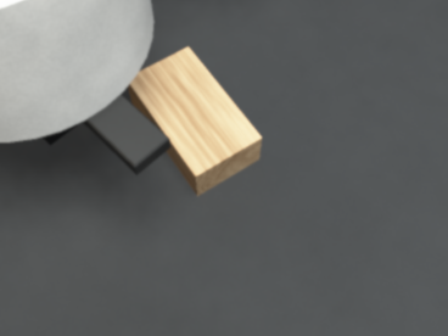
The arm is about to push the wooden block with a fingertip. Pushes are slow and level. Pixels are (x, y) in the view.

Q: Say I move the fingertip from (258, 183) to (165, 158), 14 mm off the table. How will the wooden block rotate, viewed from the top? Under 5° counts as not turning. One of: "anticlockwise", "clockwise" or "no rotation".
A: clockwise
